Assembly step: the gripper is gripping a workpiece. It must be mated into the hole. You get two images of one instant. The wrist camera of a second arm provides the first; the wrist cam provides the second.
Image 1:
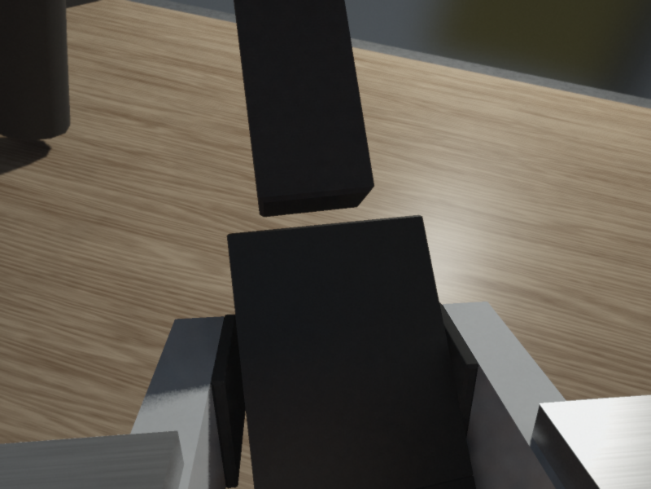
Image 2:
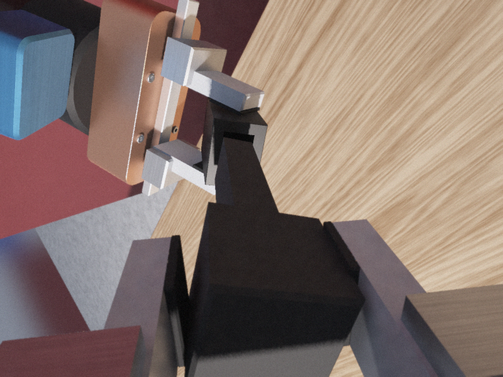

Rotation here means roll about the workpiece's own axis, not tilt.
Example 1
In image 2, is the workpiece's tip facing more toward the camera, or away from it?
Away
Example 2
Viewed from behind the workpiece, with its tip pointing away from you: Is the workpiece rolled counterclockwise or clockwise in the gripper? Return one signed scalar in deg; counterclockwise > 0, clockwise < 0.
-15.2
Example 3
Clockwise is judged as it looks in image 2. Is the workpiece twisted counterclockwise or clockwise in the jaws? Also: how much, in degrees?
Clockwise, 15.2°
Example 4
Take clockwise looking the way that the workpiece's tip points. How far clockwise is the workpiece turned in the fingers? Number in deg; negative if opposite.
15.2
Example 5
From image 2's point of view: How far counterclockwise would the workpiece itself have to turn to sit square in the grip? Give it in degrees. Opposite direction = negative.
15.2
